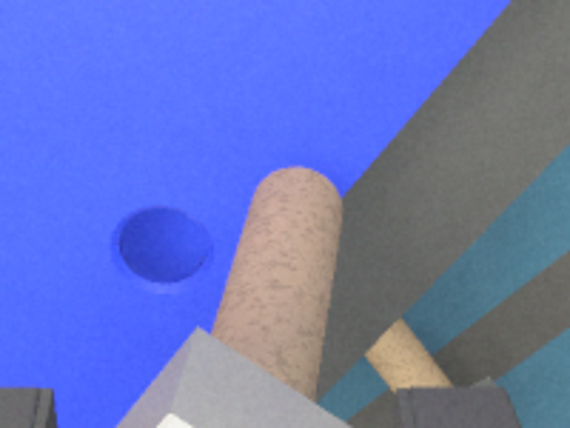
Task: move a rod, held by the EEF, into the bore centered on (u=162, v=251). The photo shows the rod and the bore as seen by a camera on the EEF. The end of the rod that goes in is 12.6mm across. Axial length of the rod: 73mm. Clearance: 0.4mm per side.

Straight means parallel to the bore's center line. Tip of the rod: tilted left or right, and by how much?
Right by 6°
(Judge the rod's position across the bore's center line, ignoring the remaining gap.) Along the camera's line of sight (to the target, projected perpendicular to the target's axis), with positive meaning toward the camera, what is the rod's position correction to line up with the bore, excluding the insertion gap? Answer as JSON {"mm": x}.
{"mm": -14.5}
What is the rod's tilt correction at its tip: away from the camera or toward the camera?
The tip needs 4° toward the camera.
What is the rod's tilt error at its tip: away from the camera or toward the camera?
The tip is off by 4° away from the camera.
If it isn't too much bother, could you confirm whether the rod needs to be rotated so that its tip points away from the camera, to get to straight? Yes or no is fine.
No
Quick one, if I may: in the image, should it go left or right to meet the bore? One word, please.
left
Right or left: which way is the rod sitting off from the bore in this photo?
right
